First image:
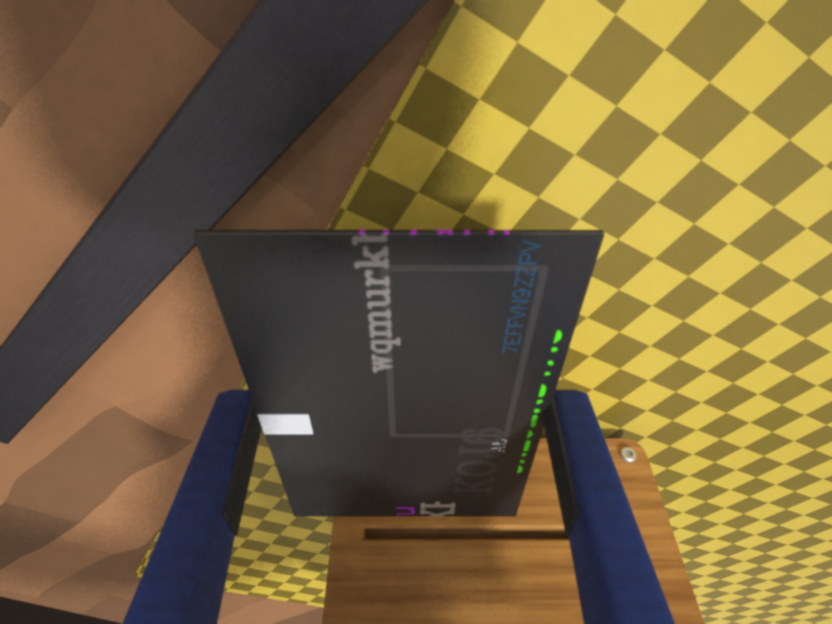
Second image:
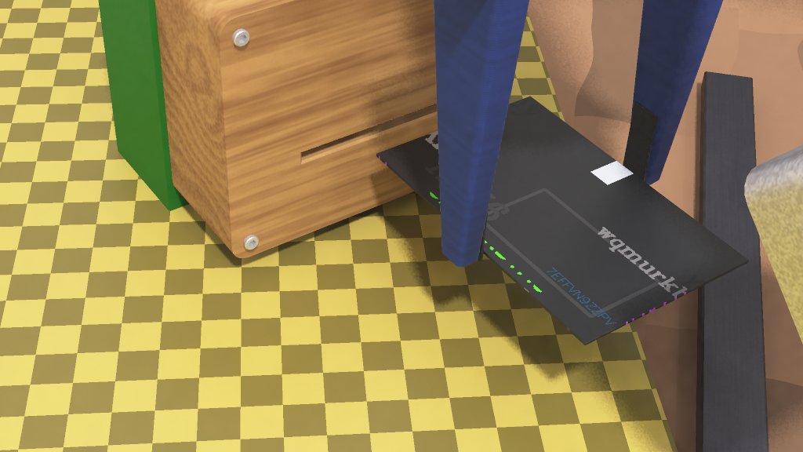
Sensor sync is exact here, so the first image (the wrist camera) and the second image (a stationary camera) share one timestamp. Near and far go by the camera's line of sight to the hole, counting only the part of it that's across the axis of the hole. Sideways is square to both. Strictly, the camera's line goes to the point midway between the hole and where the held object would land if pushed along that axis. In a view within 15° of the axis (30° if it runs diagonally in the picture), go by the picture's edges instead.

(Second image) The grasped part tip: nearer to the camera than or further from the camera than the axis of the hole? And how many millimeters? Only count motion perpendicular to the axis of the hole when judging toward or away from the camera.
12.3 mm further

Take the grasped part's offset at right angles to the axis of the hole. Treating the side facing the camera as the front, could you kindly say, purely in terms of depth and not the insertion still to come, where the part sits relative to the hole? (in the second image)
Behind it

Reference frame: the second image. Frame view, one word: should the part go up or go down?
down

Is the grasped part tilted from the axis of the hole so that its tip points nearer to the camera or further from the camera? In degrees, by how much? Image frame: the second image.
0°

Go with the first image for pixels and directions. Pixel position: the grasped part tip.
[405, 515]

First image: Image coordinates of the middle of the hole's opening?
[473, 532]

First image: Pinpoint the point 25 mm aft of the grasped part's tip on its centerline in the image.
[403, 463]

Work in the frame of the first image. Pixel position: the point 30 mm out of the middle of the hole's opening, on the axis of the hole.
[485, 474]

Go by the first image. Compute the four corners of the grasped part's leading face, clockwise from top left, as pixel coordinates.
[300, 513], [509, 513], [510, 516], [299, 516]

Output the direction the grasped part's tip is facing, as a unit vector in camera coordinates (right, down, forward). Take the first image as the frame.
[0.00, 0.71, 0.71]

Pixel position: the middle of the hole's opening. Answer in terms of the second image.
[388, 126]

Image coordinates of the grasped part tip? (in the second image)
[455, 124]

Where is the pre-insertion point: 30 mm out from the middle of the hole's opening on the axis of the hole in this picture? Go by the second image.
[453, 182]

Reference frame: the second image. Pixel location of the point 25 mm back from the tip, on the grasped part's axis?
[511, 170]

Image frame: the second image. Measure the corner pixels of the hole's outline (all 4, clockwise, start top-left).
[302, 153], [469, 93], [468, 101], [302, 161]

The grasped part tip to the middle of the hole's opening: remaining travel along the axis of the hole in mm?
7.9 mm

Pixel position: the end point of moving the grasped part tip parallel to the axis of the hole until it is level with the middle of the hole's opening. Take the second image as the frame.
[439, 111]

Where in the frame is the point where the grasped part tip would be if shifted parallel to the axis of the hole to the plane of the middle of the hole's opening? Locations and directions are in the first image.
[405, 528]
